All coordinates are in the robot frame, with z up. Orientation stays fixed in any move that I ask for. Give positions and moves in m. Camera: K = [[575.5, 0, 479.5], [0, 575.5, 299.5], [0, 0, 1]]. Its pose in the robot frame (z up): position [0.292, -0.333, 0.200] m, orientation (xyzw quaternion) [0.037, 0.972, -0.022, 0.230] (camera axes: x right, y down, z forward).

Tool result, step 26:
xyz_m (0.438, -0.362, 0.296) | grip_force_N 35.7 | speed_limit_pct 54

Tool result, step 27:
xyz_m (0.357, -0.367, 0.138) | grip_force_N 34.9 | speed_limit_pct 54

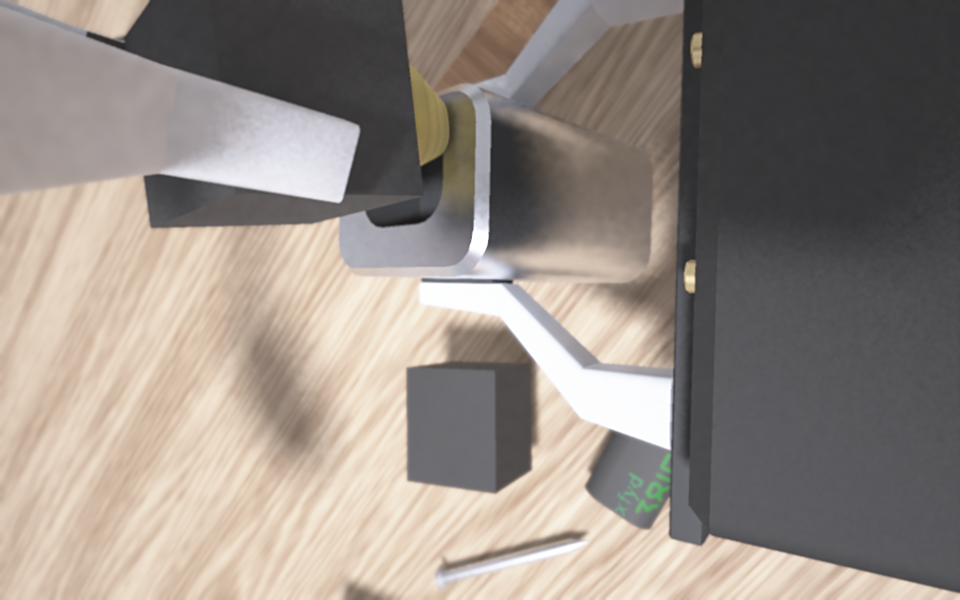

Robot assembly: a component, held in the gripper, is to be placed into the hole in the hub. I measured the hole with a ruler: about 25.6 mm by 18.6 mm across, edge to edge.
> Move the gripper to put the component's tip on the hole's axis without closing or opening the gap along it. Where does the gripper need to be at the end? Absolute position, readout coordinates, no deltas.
(0.365, -0.360, 0.135)
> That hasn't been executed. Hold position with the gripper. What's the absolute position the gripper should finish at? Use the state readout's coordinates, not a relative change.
(0.357, -0.367, 0.138)
